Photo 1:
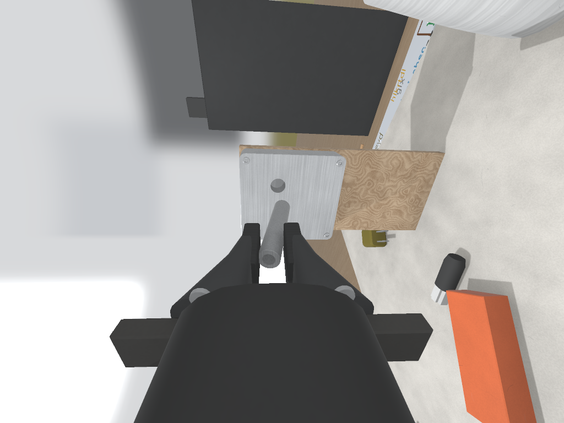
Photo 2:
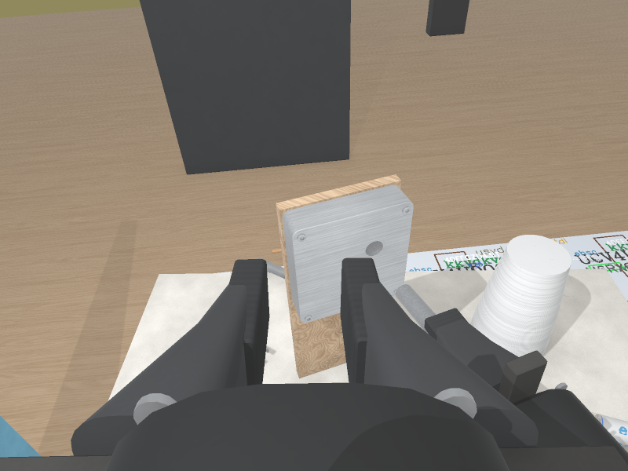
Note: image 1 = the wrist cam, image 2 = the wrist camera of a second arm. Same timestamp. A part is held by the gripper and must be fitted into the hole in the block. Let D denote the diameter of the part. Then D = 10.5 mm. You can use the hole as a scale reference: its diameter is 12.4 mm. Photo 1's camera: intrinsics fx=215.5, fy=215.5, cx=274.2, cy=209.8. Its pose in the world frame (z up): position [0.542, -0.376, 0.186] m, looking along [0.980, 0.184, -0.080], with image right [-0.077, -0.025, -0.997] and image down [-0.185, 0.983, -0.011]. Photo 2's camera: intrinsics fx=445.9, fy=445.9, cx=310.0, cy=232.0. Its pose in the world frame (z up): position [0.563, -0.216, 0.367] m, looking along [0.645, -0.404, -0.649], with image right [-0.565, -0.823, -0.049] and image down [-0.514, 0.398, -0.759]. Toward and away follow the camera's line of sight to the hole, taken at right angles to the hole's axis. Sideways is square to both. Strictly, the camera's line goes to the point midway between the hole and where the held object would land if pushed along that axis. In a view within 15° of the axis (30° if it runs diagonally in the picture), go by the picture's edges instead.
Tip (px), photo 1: (282, 207)
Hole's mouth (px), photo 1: (278, 185)
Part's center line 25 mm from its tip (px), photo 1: (277, 226)
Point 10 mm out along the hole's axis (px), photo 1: (279, 190)
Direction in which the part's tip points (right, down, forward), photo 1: [0.14, -0.44, 0.89]
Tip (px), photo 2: (403, 291)
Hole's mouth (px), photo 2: (374, 248)
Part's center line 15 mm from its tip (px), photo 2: (416, 306)
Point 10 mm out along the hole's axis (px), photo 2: (381, 258)
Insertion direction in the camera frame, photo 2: [-0.32, -0.60, 0.73]
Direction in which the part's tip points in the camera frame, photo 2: [-0.30, -0.44, 0.85]
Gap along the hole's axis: 40.6 mm
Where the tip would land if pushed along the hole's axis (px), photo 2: (373, 248)
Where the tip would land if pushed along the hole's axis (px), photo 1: (277, 186)
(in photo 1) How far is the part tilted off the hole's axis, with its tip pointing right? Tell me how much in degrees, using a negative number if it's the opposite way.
12
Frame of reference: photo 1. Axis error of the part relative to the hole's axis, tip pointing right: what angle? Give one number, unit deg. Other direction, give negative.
12
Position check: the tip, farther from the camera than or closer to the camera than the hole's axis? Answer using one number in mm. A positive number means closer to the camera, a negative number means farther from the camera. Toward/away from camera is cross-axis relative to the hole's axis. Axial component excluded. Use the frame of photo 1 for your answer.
-0.3
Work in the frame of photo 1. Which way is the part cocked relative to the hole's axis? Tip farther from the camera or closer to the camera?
Farther
